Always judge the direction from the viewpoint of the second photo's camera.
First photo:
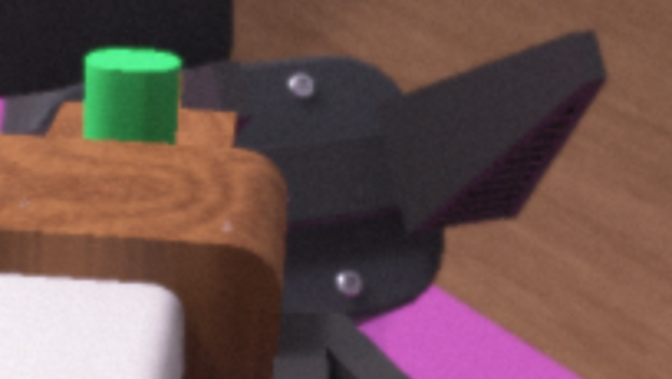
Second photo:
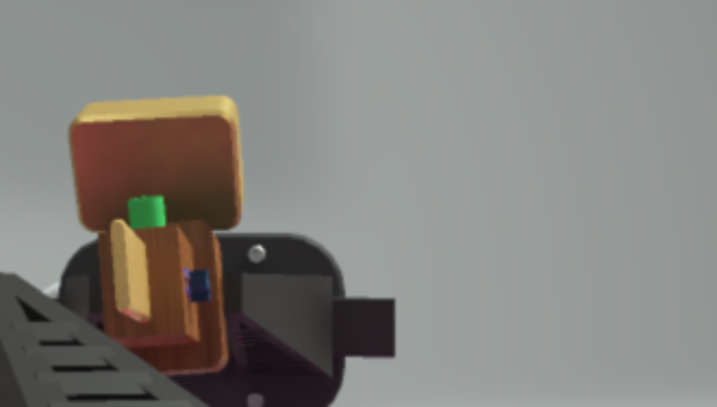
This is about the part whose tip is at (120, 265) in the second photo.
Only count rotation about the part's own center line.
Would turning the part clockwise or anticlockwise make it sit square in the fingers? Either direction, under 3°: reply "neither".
Clockwise

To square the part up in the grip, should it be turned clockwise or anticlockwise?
Clockwise
